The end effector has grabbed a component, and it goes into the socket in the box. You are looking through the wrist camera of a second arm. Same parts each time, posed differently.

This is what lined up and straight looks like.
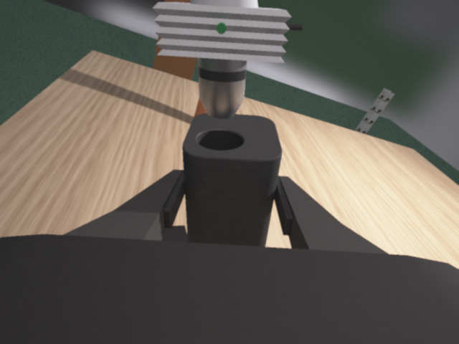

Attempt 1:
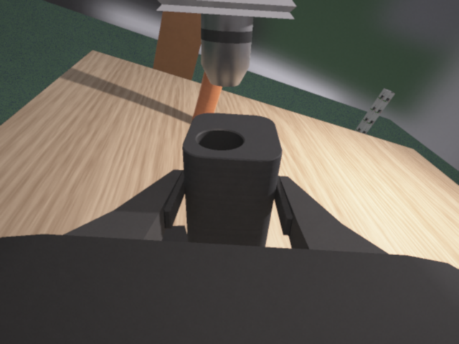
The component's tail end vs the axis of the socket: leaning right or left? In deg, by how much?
0°

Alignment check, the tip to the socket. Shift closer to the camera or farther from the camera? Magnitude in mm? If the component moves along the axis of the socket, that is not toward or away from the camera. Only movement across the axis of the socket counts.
0.0 mm

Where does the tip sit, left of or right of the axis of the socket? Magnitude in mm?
Right, 0.9 mm
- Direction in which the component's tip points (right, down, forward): [-0.05, 0.84, 0.55]

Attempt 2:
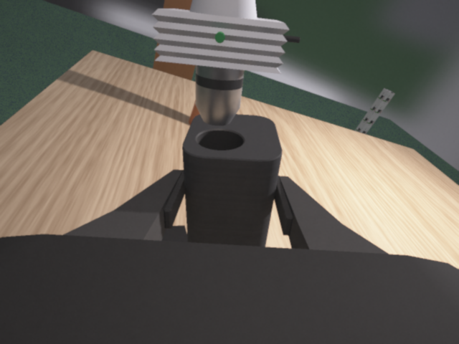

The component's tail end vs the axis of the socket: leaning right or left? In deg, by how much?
Right, 2°

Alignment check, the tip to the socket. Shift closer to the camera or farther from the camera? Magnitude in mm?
Farther, 1.0 mm

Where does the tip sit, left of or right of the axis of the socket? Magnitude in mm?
Left, 1.4 mm
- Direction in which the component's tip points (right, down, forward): [-0.09, 0.84, 0.53]

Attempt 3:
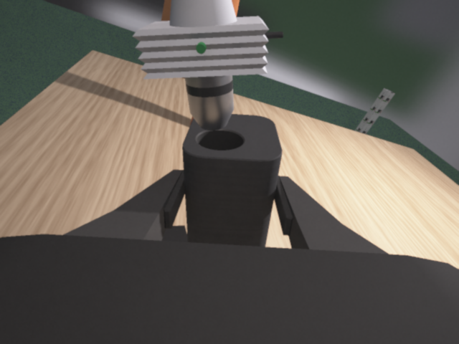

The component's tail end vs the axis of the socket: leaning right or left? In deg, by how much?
Left, 6°

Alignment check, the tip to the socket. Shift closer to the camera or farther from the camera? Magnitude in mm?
Farther, 0.1 mm

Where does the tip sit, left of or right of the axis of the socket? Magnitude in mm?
Left, 2.6 mm
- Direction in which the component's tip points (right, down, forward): [0.05, 0.81, 0.59]

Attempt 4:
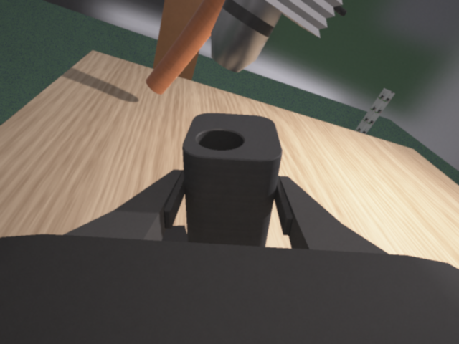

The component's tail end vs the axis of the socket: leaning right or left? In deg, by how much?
Right, 26°

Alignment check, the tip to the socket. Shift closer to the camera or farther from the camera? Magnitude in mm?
Farther, 2.2 mm

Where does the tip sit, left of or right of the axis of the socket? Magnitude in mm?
Right, 0.8 mm
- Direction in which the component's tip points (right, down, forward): [-0.48, 0.71, 0.51]

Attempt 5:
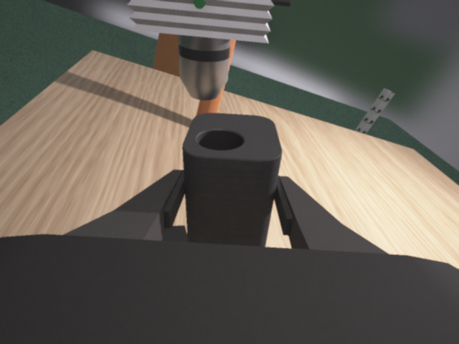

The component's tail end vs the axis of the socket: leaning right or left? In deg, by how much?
Right, 1°

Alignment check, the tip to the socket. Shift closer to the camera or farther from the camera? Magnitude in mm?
Farther, 0.3 mm

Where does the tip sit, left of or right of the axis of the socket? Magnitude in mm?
Left, 5.7 mm
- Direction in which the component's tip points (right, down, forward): [-0.08, 0.77, 0.63]

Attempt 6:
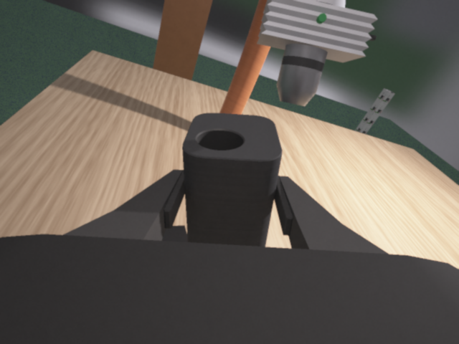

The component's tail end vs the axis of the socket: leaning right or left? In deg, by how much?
Right, 6°

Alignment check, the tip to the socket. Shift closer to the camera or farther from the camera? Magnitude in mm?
Closer, 13.8 mm

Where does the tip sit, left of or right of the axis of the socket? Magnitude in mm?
Right, 24.7 mm
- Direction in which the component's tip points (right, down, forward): [-0.20, 0.94, 0.30]

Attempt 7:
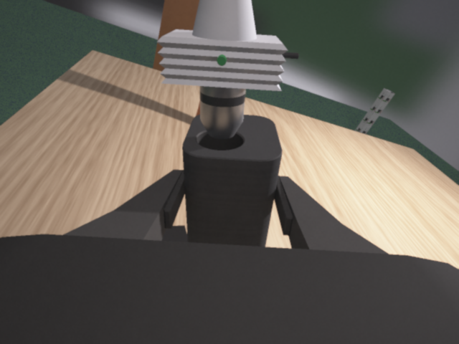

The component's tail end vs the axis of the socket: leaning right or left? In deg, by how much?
0°

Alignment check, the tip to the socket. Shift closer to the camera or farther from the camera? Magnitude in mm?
Closer, 0.2 mm

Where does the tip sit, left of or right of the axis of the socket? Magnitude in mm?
Right, 0.3 mm
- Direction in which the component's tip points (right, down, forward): [-0.05, 0.83, 0.56]
